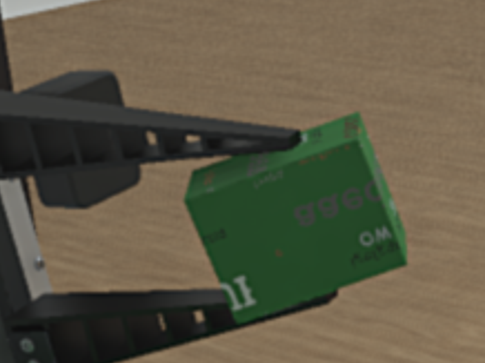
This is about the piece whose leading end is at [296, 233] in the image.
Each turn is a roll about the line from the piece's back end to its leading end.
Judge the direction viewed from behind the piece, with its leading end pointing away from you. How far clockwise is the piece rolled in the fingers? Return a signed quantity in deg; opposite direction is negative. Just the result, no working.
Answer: 8
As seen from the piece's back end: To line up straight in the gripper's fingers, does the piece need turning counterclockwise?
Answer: yes
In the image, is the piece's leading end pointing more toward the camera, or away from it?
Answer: toward
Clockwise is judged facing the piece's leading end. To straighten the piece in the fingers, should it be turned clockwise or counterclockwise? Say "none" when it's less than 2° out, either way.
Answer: clockwise
